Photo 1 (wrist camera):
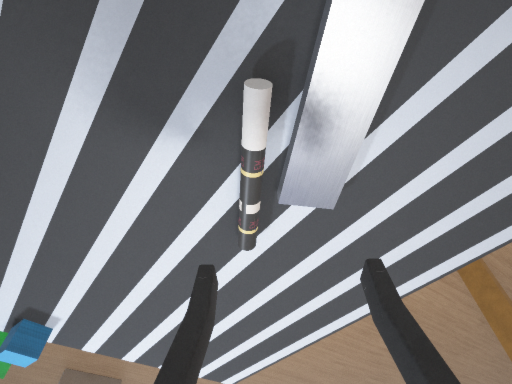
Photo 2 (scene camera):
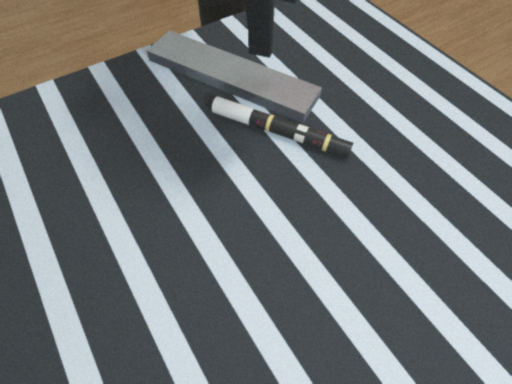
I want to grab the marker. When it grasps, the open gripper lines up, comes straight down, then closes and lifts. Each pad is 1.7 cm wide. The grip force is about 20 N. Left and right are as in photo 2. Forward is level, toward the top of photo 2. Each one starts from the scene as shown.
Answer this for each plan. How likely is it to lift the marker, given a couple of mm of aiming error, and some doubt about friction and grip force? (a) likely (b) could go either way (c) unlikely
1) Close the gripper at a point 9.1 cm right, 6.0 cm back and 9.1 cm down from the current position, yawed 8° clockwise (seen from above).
c
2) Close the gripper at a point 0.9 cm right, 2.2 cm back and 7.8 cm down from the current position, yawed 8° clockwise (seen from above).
c
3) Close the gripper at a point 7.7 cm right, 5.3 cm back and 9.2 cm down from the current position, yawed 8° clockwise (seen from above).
a
